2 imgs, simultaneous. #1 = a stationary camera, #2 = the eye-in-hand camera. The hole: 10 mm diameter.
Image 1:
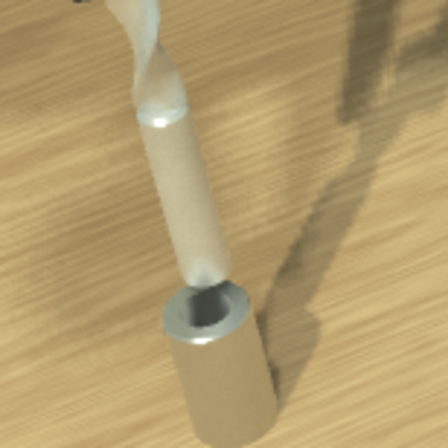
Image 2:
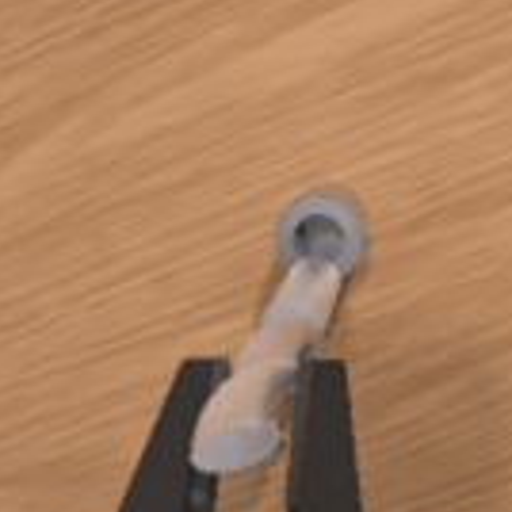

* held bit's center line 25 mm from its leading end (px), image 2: (301, 308)
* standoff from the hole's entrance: 2.1 mm
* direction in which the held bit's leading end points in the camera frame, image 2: [0.00, -0.17, 0.98]
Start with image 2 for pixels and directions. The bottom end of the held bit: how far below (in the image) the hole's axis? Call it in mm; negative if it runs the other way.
7.5
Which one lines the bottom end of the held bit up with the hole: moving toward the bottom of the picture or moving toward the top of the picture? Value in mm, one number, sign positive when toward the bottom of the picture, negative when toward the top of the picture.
-7.5
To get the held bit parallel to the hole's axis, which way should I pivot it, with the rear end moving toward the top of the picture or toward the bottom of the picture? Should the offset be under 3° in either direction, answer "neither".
neither
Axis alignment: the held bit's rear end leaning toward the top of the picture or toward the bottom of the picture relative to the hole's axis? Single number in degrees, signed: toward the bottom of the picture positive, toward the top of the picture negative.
0
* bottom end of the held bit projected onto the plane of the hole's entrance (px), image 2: (315, 279)
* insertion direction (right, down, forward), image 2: [0.00, -0.17, 0.98]
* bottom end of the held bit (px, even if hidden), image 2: (314, 281)
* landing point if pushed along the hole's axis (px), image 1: (210, 281)
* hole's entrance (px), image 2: (318, 240)
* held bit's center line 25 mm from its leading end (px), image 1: (181, 175)
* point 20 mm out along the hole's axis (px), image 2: (309, 256)
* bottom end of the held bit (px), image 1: (208, 273)
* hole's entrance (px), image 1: (205, 309)
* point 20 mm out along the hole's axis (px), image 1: (183, 231)
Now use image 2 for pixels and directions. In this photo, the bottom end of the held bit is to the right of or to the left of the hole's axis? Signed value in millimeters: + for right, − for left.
-0.7
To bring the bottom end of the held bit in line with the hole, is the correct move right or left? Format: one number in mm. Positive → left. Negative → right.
-0.7
